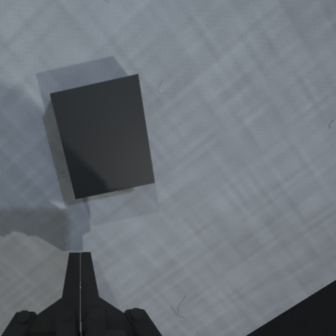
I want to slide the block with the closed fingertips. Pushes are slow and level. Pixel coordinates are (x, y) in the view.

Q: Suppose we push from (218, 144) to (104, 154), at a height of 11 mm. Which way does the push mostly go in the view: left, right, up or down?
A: left

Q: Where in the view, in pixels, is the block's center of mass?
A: (102, 136)

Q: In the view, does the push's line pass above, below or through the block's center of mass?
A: Below it

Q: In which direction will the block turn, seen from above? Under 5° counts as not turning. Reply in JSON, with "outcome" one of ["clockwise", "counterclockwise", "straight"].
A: {"outcome": "clockwise"}
